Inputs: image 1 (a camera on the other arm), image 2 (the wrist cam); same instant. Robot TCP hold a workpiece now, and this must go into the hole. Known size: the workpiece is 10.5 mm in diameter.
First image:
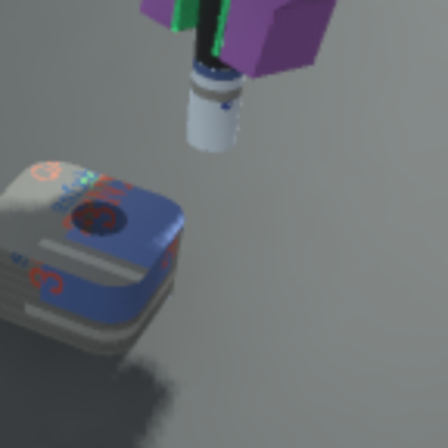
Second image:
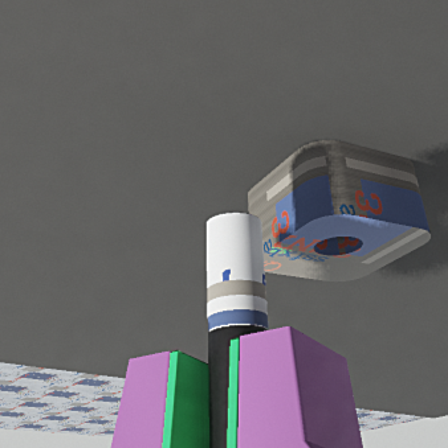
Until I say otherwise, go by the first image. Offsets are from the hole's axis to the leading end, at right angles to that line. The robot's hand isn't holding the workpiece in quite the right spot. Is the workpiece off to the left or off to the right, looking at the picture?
It's off to the right.
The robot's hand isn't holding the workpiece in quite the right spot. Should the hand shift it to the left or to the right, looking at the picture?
It should shift it to the left.
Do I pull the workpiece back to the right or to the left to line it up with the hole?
left
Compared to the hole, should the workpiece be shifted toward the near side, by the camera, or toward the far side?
Toward the near side, 27.5 mm.
